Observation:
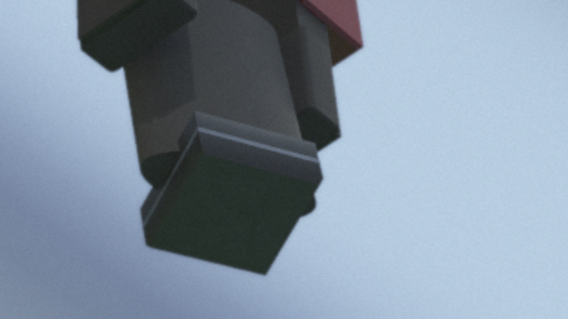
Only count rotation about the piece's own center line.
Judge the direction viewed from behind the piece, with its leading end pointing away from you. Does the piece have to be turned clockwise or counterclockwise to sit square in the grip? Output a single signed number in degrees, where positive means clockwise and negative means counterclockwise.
-24
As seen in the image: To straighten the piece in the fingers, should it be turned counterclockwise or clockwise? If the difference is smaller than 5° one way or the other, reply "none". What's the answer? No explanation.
clockwise
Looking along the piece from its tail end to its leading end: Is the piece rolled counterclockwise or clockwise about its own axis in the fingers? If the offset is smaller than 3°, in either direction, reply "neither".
clockwise
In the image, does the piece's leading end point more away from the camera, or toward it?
toward
